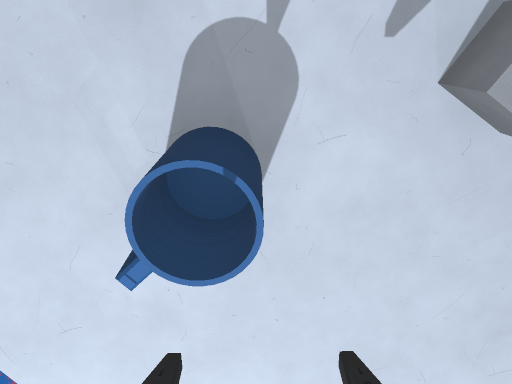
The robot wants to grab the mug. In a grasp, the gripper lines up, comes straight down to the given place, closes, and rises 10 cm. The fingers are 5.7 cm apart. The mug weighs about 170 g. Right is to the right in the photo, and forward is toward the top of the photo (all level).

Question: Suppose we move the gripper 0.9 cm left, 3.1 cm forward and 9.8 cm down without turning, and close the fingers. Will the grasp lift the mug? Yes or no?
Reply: Yes

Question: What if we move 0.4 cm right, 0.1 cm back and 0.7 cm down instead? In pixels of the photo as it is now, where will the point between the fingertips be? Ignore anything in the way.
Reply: (270, 346)

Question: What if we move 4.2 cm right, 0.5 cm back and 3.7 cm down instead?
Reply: (351, 308)

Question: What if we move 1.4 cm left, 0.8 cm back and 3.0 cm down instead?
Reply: (227, 324)

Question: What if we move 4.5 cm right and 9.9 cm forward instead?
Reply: (425, 74)

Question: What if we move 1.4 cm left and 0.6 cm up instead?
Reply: (221, 371)

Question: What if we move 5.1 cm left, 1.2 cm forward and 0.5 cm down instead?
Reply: (120, 323)

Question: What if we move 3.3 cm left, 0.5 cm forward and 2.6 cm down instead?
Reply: (182, 304)
